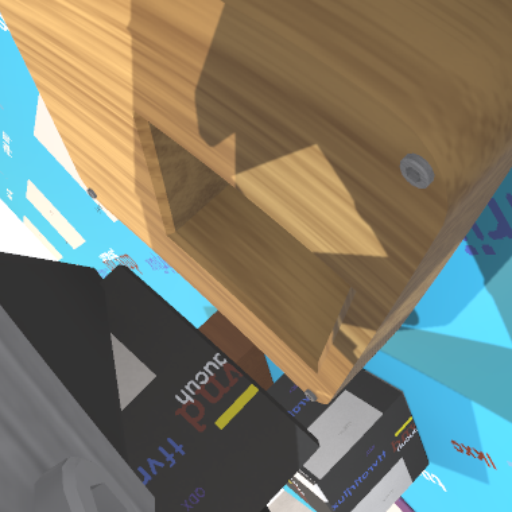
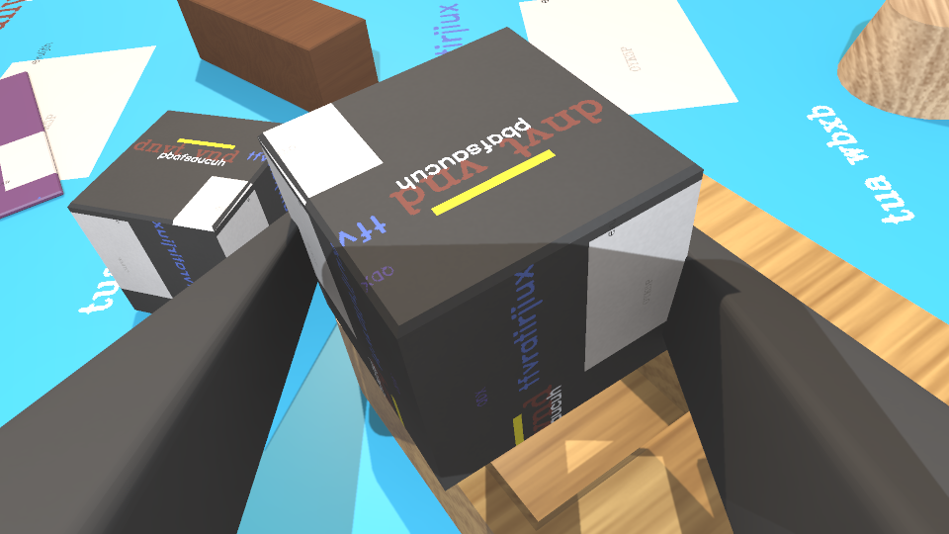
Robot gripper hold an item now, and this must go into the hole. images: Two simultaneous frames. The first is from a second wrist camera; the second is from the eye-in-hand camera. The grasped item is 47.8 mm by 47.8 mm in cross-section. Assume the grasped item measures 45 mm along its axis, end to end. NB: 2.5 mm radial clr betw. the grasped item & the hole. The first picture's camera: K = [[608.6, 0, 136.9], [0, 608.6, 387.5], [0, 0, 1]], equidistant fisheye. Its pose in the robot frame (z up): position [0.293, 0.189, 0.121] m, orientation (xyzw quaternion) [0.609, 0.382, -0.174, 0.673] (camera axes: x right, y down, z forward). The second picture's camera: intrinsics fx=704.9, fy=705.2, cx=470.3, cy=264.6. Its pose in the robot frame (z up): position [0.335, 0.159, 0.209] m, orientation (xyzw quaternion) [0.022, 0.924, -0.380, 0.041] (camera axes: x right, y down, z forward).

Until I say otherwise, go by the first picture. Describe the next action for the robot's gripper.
Swing the item's back end 3.3° away from the viewer, pivoting on its leading end. Twist it 2.8° anticlockwise, as seen from its back end. Move the item 16 mm toward the top of the picture and 4 mm away from the viewer. Then slide it straight in.
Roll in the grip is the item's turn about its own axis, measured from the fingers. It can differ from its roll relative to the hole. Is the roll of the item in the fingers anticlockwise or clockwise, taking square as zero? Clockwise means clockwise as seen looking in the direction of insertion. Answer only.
anticlockwise
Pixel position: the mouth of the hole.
(238, 255)
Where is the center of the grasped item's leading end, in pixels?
(216, 380)
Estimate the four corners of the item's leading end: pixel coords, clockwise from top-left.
(126, 266), (318, 439), (281, 466), (147, 341)
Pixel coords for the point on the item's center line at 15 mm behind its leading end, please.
(166, 431)
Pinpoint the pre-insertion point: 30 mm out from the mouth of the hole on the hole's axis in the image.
(140, 346)
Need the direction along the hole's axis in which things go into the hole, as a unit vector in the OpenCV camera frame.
[0.73, -0.69, 0.03]
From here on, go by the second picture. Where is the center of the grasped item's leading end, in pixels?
(489, 327)
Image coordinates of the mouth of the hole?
(558, 359)
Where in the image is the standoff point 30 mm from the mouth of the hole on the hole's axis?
(557, 266)
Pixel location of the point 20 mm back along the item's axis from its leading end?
(479, 260)
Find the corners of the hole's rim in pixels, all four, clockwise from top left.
(399, 344), (572, 244), (731, 375), (537, 517)
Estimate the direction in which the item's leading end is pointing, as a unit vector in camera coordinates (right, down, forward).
[0.10, 0.65, 0.75]
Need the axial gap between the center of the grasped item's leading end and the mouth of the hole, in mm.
24 mm
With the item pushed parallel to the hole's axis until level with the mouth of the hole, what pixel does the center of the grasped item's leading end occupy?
(497, 396)
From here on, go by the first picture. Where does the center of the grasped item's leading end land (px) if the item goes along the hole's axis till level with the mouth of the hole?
(293, 305)
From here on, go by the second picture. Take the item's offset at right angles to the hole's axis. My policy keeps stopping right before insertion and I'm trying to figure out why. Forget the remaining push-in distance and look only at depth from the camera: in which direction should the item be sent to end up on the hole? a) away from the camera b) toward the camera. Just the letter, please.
a
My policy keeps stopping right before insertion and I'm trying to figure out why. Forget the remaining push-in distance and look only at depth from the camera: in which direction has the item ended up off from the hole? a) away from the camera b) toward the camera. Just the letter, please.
b
